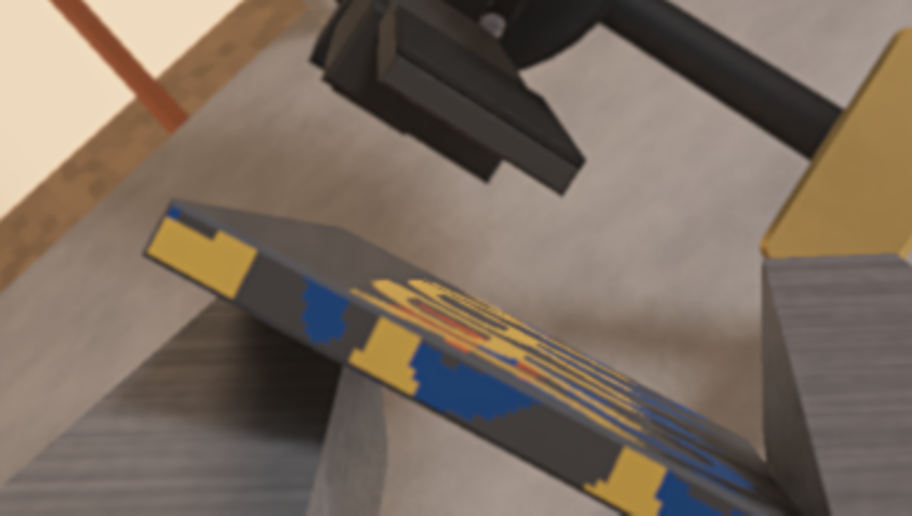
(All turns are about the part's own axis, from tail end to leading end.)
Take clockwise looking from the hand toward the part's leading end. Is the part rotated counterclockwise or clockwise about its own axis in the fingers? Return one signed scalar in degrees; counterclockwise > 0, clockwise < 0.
-29

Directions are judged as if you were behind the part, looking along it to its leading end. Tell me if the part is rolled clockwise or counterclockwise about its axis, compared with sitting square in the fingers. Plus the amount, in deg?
clockwise, 29°
